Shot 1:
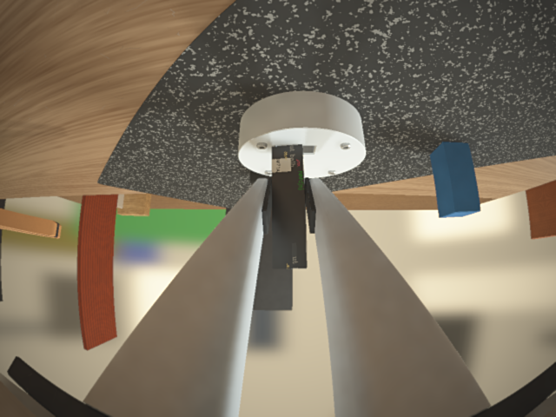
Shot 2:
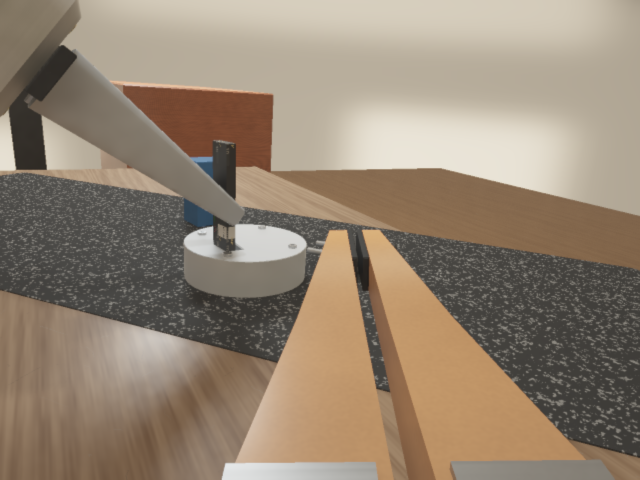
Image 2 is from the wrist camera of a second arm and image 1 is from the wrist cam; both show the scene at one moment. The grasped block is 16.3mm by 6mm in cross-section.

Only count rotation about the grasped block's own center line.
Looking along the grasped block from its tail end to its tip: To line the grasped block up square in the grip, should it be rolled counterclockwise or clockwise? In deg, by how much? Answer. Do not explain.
8 degrees clockwise
